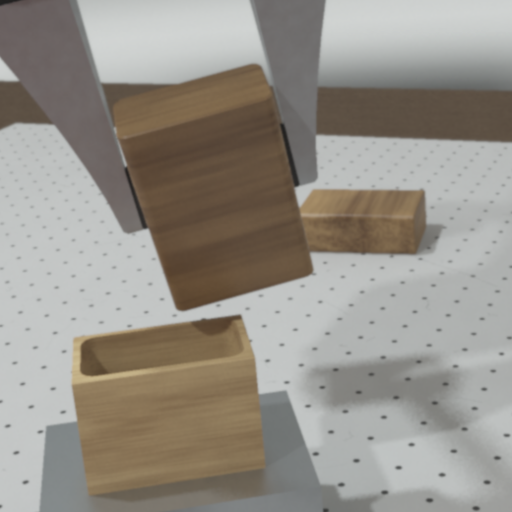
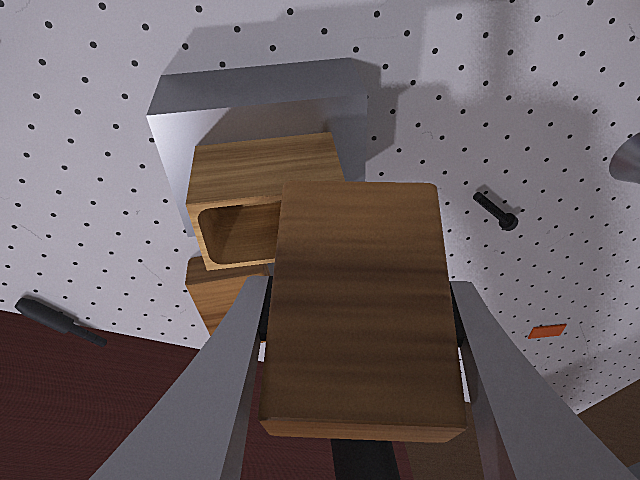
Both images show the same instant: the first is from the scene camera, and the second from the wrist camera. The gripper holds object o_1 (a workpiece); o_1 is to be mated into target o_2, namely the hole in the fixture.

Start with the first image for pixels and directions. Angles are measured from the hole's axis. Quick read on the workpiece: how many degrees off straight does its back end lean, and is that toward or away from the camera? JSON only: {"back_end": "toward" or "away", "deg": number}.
{"back_end": "toward", "deg": 15}
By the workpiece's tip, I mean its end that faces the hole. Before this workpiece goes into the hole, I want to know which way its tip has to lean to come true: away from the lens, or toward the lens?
Toward the lens
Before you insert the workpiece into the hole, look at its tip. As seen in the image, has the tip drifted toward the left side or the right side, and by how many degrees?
The right side, 9 degrees
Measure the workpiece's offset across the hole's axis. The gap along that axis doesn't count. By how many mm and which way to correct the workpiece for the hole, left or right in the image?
29.9 mm left
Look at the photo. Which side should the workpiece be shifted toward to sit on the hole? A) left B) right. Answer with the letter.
A
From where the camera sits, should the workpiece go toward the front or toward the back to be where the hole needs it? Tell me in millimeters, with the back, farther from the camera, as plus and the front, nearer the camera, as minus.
-21.7 mm
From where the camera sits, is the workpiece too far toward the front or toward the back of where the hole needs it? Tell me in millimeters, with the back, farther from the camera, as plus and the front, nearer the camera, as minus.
+21.7 mm
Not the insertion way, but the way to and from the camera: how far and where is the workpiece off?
21.7 mm too far from the camera
